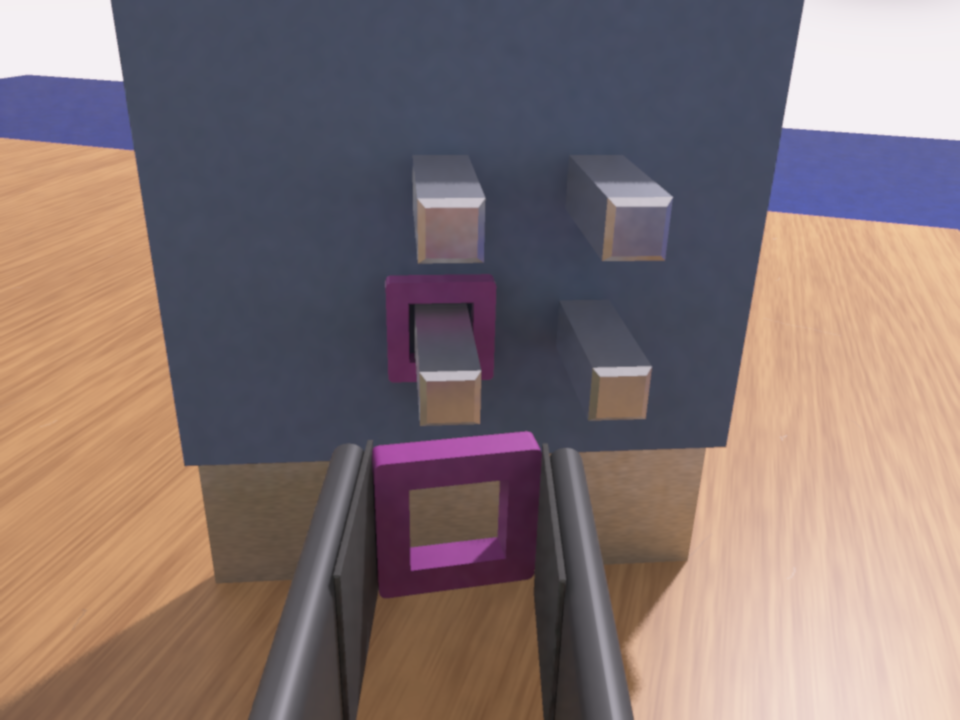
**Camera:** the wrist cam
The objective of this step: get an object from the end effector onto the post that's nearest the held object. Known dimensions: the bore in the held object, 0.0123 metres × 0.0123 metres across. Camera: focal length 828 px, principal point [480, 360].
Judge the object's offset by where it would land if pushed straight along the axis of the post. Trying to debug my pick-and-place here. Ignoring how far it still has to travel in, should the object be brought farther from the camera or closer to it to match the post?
Farther
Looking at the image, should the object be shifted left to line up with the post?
No
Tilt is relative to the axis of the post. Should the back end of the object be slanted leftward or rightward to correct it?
It should be slanted leftward.
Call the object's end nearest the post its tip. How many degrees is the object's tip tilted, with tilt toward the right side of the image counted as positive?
-7°
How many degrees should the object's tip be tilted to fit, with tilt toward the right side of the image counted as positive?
7°
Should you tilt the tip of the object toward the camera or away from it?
away
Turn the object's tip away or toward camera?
away
